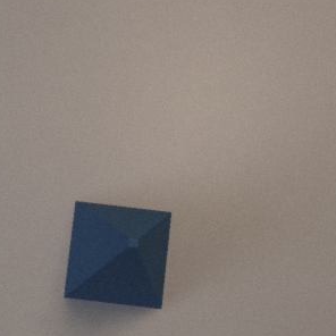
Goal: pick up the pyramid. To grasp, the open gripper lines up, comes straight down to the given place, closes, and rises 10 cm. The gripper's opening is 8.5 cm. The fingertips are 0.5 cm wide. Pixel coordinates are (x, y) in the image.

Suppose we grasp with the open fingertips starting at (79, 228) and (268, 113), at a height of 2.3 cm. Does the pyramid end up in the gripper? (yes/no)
no
